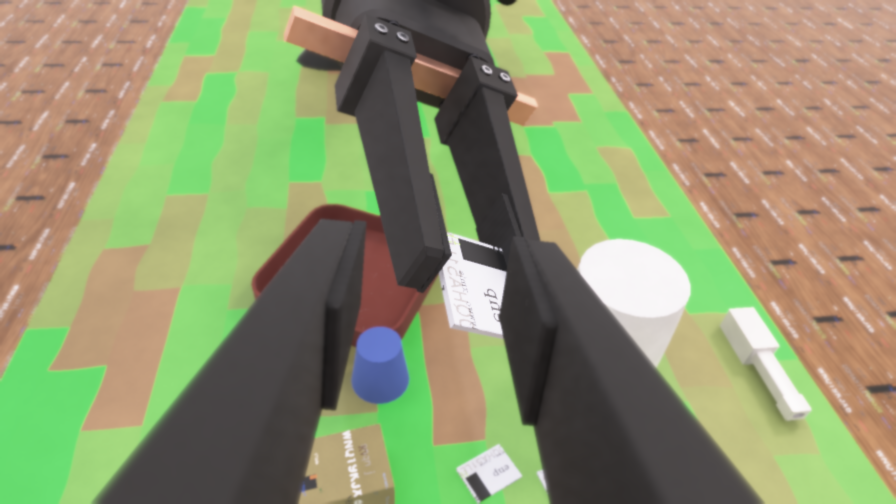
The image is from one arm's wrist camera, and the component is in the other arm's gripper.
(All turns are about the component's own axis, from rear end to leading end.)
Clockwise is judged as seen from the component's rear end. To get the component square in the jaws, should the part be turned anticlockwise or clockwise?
Clockwise
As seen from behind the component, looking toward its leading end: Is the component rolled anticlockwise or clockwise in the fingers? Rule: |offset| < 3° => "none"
Anticlockwise
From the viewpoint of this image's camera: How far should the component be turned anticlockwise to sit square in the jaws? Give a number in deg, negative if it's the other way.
5
